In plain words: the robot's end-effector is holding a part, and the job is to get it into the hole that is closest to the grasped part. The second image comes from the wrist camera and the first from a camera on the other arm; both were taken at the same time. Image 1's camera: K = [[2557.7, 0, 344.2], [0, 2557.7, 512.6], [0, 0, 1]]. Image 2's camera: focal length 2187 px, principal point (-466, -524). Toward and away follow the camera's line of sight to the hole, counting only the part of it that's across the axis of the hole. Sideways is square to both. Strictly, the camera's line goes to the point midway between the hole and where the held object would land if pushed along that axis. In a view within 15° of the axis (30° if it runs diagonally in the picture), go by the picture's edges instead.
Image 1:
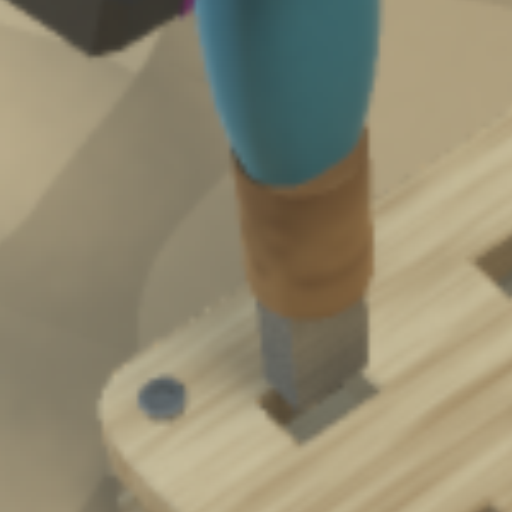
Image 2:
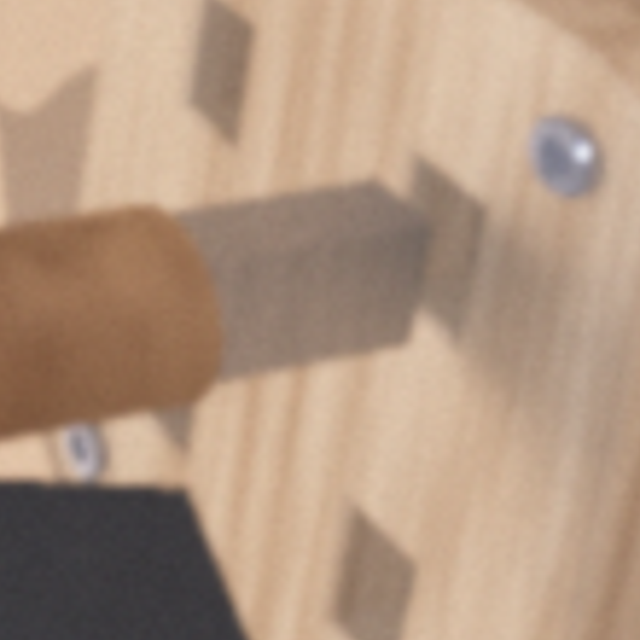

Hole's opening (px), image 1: (320, 395)
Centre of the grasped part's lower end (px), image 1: (317, 373)
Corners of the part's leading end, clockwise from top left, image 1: (265, 380), (336, 332), (370, 366), (298, 415)
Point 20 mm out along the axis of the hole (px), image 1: (309, 249)
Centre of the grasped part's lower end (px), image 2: (396, 260)
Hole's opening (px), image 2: (431, 246)
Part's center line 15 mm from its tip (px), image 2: (158, 303)
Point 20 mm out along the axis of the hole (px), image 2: (117, 305)
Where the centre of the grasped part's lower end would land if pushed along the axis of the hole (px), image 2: (436, 252)
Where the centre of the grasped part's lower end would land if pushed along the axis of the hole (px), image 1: (319, 391)
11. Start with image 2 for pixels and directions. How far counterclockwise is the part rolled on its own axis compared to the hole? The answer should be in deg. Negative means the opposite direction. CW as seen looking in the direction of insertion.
0
